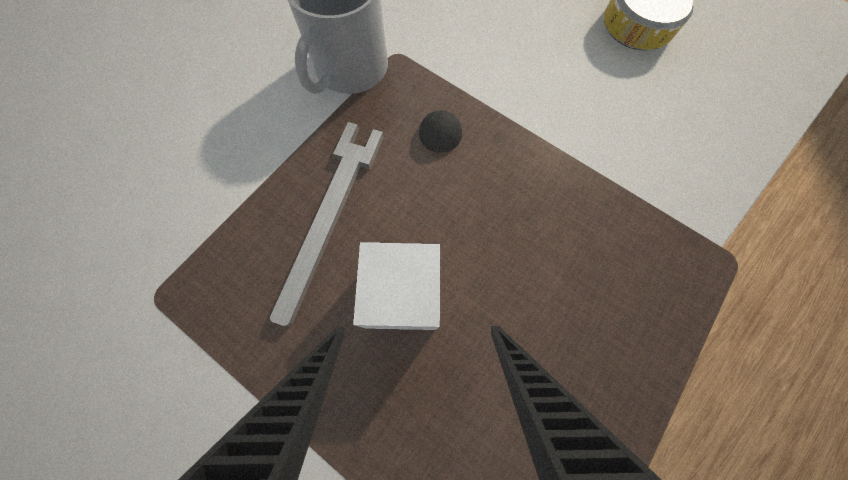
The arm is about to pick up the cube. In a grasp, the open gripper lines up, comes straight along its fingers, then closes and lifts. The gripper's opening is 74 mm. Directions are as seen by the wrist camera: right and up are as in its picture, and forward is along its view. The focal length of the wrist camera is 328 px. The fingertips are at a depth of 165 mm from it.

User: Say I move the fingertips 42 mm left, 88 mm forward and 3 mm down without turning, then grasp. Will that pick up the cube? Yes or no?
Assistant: No

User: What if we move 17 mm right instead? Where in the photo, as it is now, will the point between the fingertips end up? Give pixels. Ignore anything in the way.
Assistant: (450, 330)

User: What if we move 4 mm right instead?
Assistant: (425, 330)

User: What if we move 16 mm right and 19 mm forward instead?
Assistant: (446, 321)

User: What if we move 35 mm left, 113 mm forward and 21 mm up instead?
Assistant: (378, 269)

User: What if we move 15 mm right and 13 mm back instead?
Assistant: (449, 338)

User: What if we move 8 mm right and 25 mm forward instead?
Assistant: (431, 317)

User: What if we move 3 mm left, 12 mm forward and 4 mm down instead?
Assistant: (413, 331)

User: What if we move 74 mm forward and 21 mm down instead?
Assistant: (419, 331)
